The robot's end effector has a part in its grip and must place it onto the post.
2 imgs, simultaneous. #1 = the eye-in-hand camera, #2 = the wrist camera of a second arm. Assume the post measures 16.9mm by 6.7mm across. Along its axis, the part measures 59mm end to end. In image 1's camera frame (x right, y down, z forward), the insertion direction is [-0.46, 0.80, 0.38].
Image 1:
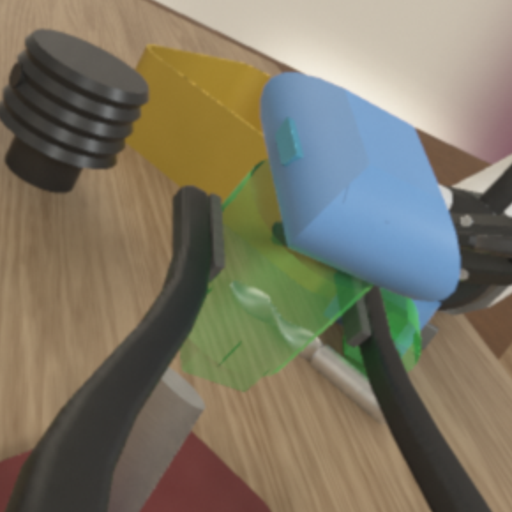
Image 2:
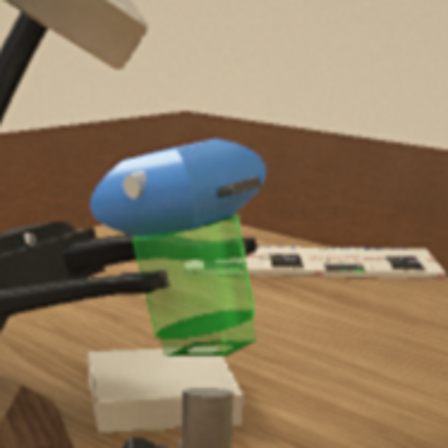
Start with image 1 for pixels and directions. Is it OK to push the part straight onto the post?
Not yet. Swing the part's tail end 10° left and 12° farther from the camera, pivoting on its leading end. Roll it 38° counterclockwise, as seen from its tail end. Then guide it straight on.

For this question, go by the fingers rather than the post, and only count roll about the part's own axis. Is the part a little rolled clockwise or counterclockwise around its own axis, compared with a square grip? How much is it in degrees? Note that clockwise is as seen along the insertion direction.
Counterclockwise, 4°

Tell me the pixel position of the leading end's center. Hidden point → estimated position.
(208,332)

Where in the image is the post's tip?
(177,383)

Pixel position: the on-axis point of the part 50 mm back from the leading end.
(359,178)

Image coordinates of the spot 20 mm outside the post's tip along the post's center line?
(220,313)

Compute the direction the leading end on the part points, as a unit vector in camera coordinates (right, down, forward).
[-0.54, 0.62, 0.57]

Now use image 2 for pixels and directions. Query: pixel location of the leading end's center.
(209,348)

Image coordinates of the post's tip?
(208,391)

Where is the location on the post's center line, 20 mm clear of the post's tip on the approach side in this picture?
(210,332)

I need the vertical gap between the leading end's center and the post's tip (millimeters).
15 mm

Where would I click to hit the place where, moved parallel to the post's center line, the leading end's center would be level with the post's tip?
(208,391)

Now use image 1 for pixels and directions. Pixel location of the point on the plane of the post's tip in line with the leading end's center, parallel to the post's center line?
(177,383)
